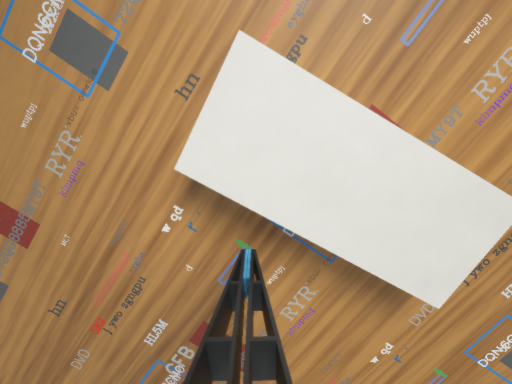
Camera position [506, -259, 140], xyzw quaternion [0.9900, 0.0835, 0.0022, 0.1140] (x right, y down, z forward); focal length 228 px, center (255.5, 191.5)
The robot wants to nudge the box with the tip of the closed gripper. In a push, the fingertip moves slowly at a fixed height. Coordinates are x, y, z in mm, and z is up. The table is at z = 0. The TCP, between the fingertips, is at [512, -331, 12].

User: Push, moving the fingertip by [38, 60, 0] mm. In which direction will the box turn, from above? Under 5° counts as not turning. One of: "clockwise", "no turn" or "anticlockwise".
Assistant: clockwise
